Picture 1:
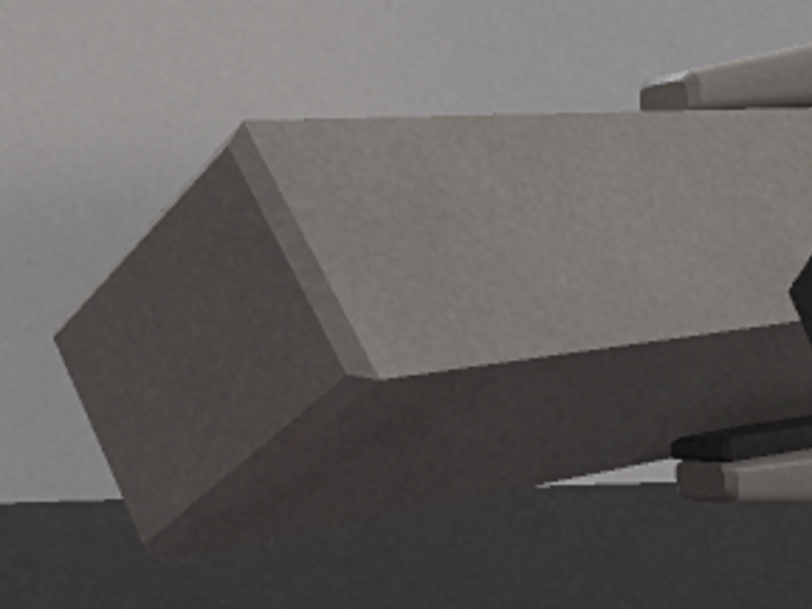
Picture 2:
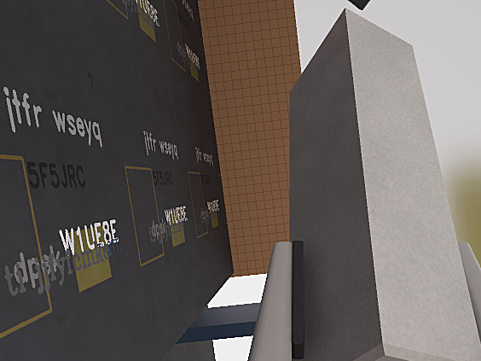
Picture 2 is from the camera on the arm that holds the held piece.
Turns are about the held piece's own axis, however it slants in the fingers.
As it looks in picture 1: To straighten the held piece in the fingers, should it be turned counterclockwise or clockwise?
clockwise
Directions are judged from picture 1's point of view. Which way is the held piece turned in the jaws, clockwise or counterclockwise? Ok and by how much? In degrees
counterclockwise, 29°
